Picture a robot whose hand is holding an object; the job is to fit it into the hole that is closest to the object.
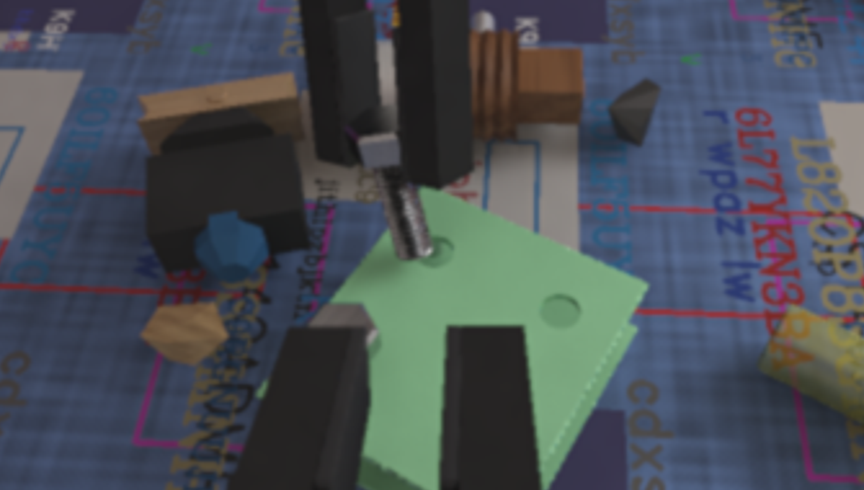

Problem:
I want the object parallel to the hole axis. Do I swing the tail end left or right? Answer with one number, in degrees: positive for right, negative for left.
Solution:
7
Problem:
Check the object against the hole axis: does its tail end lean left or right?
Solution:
Left
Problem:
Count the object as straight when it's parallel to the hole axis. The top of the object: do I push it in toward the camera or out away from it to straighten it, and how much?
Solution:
In toward the camera, 17 degrees
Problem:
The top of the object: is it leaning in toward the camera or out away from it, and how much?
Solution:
Out away from the camera, 17 degrees
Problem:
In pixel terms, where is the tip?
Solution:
[414, 250]
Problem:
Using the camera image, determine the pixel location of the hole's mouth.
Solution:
[434, 251]
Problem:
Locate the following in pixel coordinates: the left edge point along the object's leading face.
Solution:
[396, 254]
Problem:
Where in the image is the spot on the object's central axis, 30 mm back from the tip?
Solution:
[388, 151]
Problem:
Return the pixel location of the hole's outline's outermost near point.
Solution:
[436, 267]
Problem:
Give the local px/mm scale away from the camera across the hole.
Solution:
3.1
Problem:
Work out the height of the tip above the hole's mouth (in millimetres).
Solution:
3.1 mm
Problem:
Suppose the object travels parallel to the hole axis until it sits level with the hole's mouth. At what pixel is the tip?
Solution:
[415, 257]
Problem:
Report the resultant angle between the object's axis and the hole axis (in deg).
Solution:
18°
